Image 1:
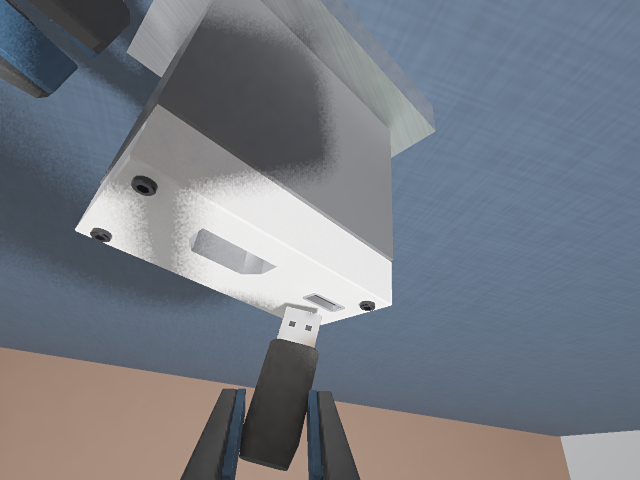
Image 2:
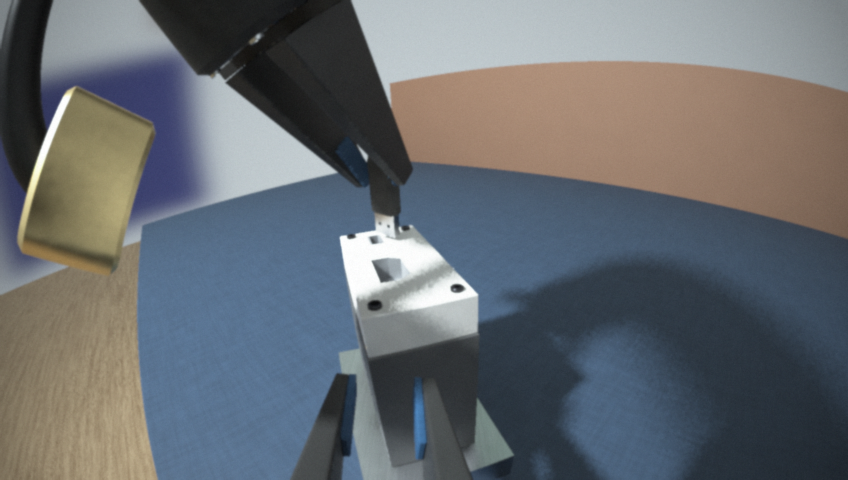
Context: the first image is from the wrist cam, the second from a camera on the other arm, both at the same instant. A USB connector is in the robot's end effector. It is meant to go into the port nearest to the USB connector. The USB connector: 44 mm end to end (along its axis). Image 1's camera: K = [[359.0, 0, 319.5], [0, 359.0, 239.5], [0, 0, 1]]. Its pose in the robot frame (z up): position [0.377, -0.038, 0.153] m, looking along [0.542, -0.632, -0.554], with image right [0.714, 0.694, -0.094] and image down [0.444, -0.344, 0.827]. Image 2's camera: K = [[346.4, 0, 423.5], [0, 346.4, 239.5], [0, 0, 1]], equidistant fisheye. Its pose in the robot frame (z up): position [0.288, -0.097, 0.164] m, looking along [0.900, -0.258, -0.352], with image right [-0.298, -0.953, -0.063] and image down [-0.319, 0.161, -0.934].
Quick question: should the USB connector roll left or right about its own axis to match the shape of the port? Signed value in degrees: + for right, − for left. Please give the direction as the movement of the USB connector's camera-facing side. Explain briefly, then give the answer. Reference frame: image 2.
Across its tip, its midline runs from (378, 230) to (397, 236)
Matched to the port, that would run from (385, 227) to (390, 238)
So it's rolled about 38° right
So: -38

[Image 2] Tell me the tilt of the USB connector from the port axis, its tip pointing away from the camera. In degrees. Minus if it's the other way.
10

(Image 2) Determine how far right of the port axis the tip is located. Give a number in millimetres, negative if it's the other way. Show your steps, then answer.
Tip at (388, 233), port at (375, 239)
Gap along the axis ≈ 3.2 mm
Pushed straight in, it lands at (388, 239)
Its miss has a component of 13.4 px right
Scale that way ≈ 1.99 px/mm
Offset = 13.4 / 1.99 = 6.7 mm
So: 6.7
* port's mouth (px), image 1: (324, 303)
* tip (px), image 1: (304, 313)
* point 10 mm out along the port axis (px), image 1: (321, 332)
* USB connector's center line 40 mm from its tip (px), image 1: (267, 448)
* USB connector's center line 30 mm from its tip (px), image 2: (383, 176)
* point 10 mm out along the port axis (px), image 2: (373, 220)
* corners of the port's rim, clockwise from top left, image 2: (368, 236), (377, 235), (382, 242), (372, 244)
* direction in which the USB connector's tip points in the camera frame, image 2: [0.02, 0.86, 0.51]
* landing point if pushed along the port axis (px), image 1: (305, 304)

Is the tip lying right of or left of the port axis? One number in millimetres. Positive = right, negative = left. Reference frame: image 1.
-6.2

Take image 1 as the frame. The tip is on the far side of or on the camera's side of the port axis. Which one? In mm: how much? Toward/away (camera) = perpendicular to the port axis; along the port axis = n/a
far side, 3.1 mm
